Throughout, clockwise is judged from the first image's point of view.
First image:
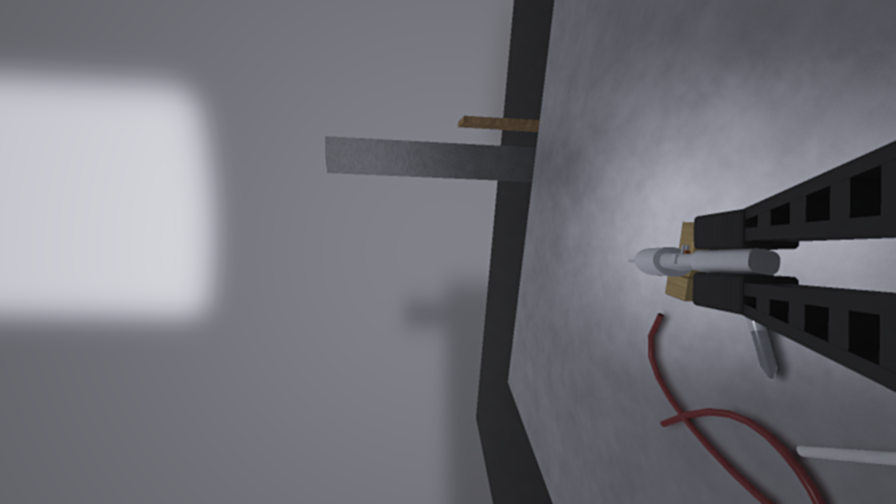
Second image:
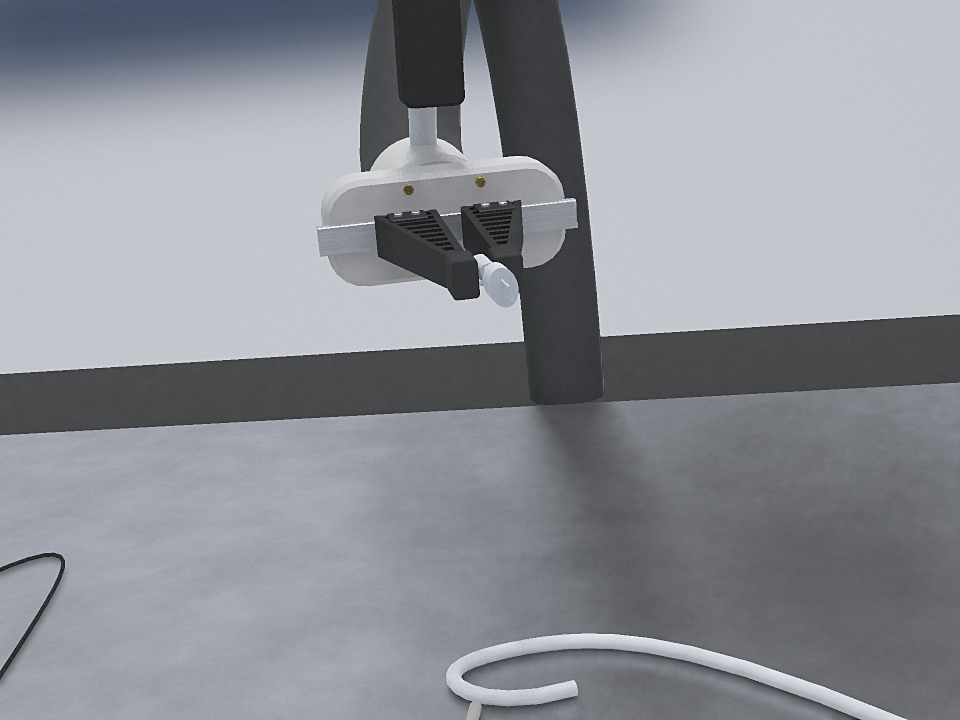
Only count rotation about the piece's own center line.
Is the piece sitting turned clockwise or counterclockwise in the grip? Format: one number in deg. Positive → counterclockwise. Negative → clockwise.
-10
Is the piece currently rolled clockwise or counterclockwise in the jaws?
Clockwise
